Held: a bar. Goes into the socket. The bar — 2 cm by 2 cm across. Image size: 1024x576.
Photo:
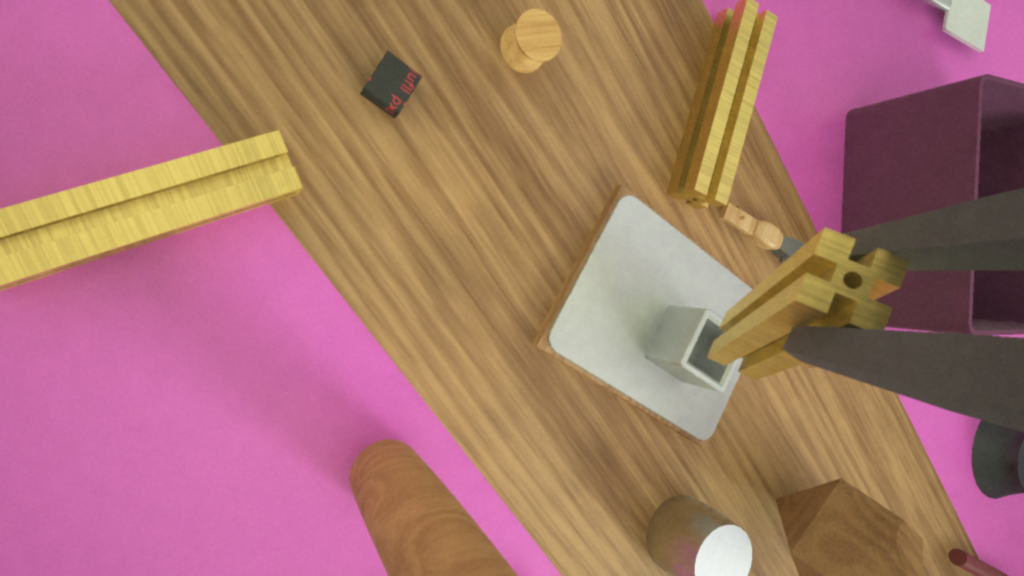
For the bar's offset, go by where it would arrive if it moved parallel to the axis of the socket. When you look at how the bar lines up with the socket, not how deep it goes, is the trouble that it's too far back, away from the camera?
No
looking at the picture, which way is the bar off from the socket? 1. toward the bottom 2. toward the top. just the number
2
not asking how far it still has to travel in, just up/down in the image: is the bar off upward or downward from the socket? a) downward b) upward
b
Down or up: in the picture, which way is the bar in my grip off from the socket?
up
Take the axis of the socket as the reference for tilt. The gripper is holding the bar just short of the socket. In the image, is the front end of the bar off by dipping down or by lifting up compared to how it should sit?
down
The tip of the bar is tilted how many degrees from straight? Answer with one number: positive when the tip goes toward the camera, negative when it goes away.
-31.9°
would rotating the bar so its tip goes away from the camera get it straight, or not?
no
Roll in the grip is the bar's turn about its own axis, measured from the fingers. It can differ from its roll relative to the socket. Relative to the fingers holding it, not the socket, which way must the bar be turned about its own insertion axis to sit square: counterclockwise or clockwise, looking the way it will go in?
Clockwise
